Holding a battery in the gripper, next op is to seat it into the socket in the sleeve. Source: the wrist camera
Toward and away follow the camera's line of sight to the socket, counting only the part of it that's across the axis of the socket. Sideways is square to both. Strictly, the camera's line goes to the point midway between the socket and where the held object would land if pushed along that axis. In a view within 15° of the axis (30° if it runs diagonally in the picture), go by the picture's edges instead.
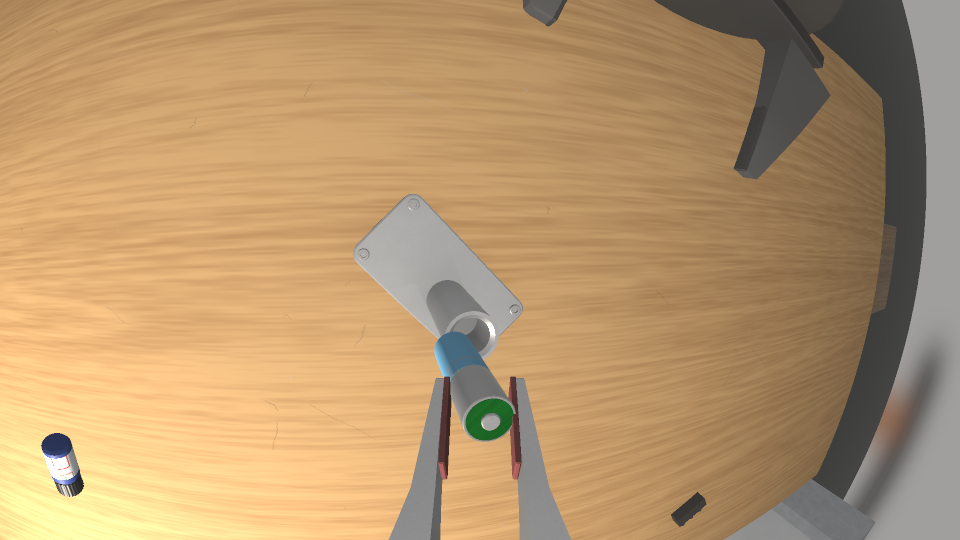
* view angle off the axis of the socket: 24°
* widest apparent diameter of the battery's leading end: 38 px
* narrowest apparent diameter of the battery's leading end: 35 px
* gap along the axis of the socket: 3.6 mm

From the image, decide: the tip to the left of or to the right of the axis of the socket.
left

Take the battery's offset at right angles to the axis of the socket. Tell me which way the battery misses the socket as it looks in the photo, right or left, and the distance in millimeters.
Left, 8.3 millimeters
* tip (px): (453, 349)
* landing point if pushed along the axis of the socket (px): (451, 345)
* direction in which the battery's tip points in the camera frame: [-0.25, -0.18, 0.95]
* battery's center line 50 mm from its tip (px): (490, 420)
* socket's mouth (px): (472, 337)
